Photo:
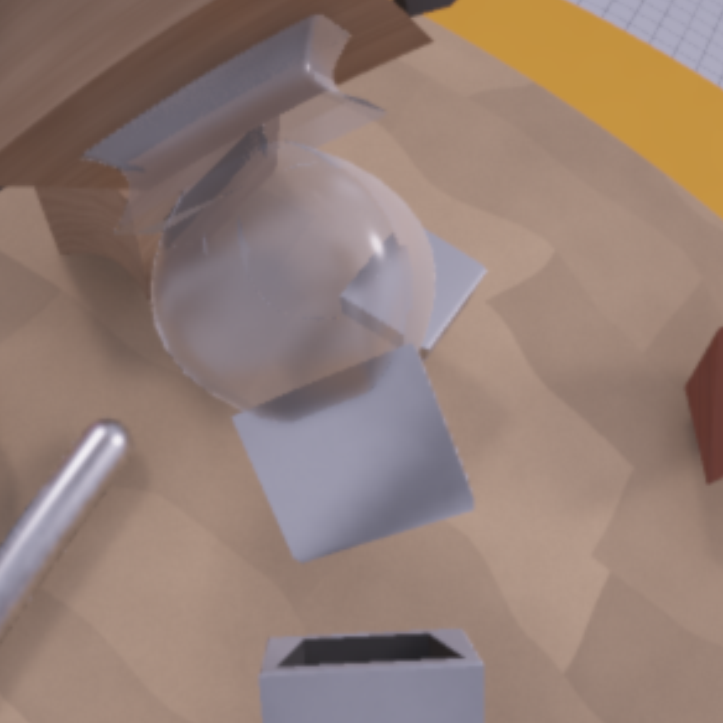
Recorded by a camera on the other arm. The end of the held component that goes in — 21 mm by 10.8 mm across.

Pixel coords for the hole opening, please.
(368, 648)
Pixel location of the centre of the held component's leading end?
(397, 522)
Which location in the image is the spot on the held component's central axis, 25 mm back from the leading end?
(307, 308)
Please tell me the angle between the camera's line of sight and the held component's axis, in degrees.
79
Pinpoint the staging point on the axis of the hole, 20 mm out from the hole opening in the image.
(362, 478)
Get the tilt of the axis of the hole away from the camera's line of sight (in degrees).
73
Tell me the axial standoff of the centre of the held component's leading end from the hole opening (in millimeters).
15.4
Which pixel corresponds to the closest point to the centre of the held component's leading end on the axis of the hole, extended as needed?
(363, 518)
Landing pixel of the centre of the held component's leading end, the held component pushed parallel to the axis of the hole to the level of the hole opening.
(401, 658)
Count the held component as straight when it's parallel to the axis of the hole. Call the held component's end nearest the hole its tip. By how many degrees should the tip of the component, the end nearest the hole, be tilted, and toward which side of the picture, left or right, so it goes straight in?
20° to the left
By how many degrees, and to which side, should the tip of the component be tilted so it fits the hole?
20° to the left
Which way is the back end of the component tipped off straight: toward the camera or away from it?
The back end is tipped toward the camera.
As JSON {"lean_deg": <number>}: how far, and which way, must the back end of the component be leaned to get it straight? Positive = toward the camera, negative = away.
{"lean_deg": -3}
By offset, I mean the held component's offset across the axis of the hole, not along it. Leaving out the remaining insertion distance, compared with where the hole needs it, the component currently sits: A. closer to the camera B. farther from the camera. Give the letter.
A
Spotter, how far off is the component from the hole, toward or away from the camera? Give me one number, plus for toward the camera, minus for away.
+4.2 mm
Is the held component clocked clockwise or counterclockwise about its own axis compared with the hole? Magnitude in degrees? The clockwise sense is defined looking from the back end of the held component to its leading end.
23° clockwise
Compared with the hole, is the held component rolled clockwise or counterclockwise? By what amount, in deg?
23° clockwise
